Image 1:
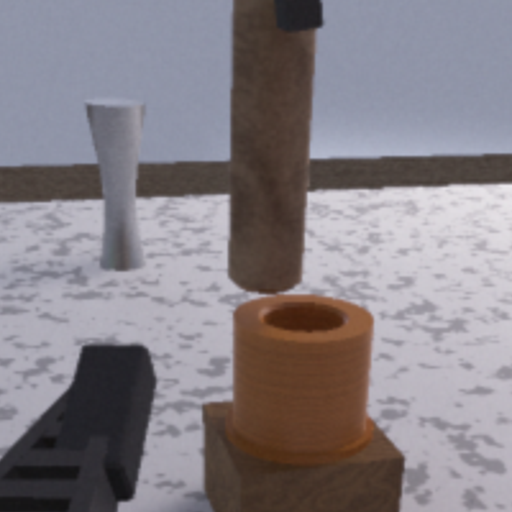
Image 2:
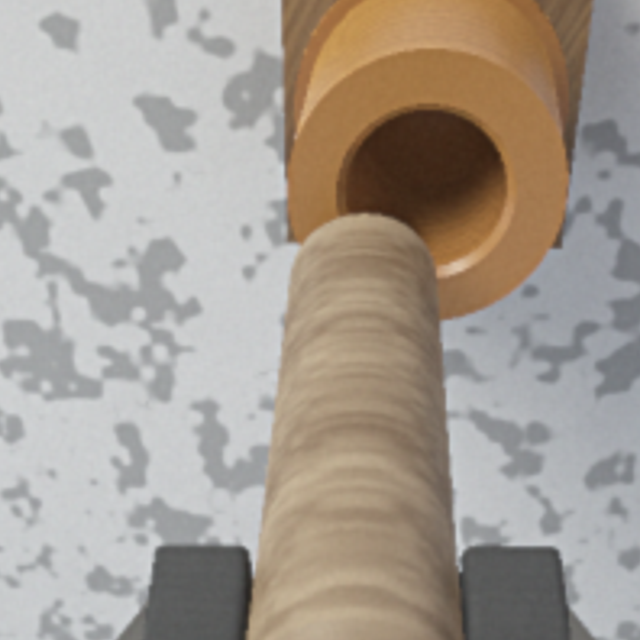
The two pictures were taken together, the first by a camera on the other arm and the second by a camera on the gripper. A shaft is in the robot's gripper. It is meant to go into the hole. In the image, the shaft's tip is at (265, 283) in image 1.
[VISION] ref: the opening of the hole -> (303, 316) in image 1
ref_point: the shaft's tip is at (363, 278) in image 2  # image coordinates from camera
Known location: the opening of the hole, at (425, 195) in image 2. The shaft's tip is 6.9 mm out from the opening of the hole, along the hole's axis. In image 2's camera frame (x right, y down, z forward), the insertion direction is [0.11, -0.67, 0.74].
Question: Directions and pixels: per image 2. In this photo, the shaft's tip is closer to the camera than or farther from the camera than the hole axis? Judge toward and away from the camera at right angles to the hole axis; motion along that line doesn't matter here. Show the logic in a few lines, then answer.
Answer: Image 2: leading end at (363, 278), hole at (425, 195)
Image 1: leading end at (265, 283), hole at (303, 316)
Let g be the gap along the axis, d the offset away from image 2's camera, and s the offset to the right in image 2
s ≈ -7.2 mm
In image 2 it looks 10.5 mm out along the axis: 0.39 g + 0.92 d + 0.05 s = 10.5
In image 1 it looks 8.0 mm out along the axis: 0.94 g - 0.09 d - 0.32 s = 8.0
Solving: g = 6.9 mm, d = 8.9 mm
So: farther

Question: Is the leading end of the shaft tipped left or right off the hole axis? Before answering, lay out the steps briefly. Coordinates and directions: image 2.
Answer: Leading end at (363, 278)
50 mm back along its center line: (358, 500)
If it were straight, that would be at (335, 500)
The difference has a component of 22.6 px right
At about 9.68 px/mm, that's 22.6 / 9.68 = 2.3 mm
Its rear end leans asin(2.3 / 50) = 3° that way, so its leading end points left
So: left

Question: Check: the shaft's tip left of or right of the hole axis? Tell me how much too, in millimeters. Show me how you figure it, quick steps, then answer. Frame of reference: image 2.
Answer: Leading end at (363, 278), hole at (425, 195)
Gap along the axis ≈ 6.9 mm
Pushed straight in, it lands at (366, 255)
Its miss has a component of 53.7 px left
Scale that way ≈ 7.46 px/mm
Offset = 53.7 / 7.46 = 7.2 mm
So: left, 7.2 mm
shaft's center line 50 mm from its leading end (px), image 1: (272, 82)
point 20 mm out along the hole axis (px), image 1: (307, 240)
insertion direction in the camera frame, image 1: [-0.04, 0.90, 0.43]
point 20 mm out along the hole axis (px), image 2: (421, 263)
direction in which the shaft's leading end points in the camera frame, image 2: [0.06, -0.67, 0.74]
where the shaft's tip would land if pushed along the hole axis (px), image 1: (264, 308)

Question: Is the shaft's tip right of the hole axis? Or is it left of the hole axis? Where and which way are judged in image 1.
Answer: left
